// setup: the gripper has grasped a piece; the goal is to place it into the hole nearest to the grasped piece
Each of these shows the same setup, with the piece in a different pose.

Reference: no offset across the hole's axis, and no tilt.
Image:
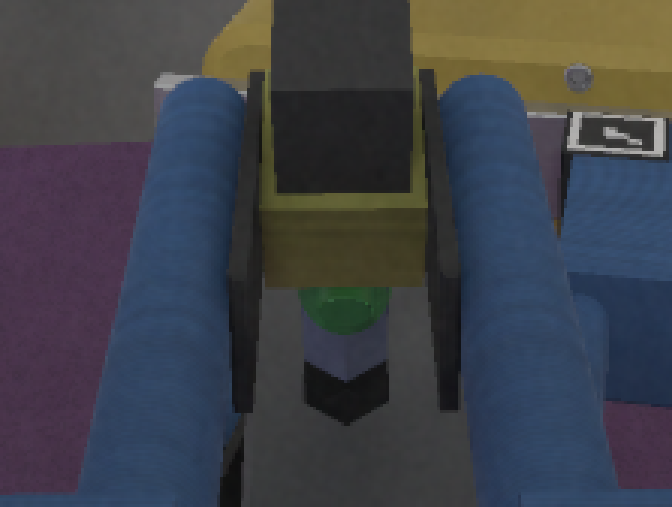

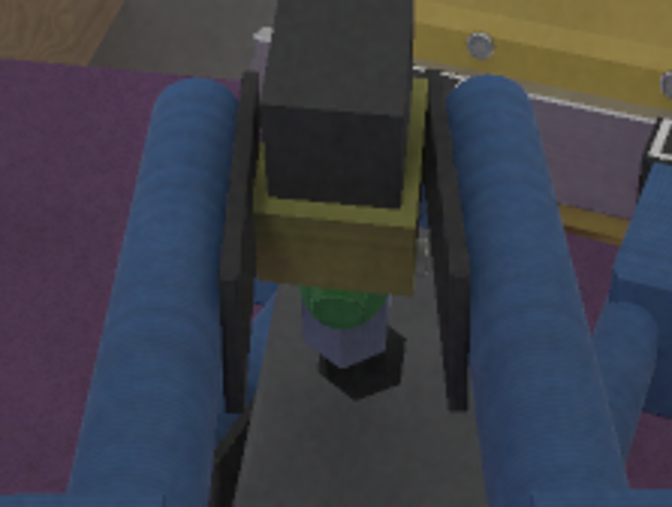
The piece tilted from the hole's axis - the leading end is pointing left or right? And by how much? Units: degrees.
0°

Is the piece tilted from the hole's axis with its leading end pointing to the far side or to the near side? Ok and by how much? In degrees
2° to the far side
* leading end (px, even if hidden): (347, 326)
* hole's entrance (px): (362, 355)
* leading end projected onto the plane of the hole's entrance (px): (347, 363)
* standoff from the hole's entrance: 7.6 mm

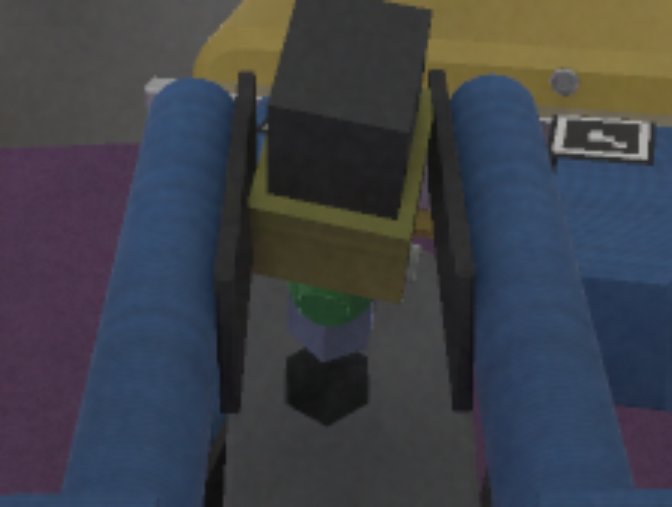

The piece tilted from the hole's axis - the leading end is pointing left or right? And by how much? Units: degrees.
3° left

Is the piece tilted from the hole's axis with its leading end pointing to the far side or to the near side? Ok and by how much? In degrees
5° to the far side
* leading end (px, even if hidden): (331, 319)
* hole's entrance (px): (326, 380)
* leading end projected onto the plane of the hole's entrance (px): (332, 368)
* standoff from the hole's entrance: 9.5 mm

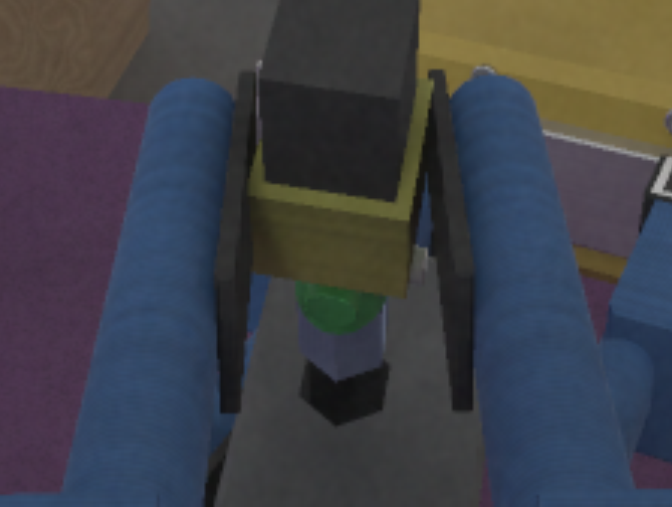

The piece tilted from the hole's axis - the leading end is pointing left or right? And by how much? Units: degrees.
0°

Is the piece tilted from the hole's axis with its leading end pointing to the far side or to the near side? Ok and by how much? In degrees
0°
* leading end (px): (344, 339)
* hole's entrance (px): (344, 380)
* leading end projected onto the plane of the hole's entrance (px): (344, 380)
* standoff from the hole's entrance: 7.9 mm

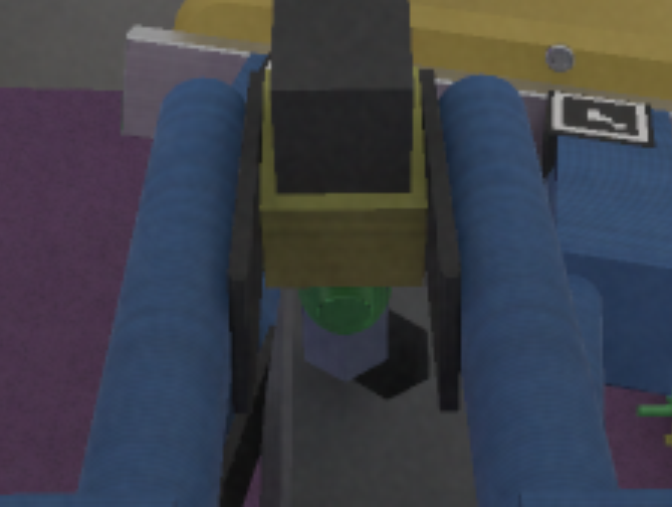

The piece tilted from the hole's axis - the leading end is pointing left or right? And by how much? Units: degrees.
7° right
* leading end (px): (345, 339)
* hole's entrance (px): (385, 352)
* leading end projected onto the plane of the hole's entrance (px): (343, 350)
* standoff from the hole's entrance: 2.1 mm

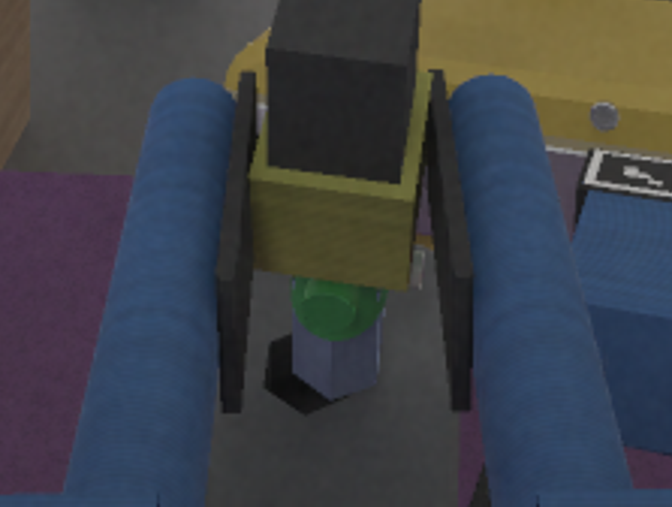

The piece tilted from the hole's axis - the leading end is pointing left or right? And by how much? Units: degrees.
1° left

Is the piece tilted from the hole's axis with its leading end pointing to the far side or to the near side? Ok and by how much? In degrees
3° to the near side
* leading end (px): (337, 359)
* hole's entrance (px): (309, 368)
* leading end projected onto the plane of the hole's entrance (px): (337, 378)
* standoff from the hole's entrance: 3.2 mm
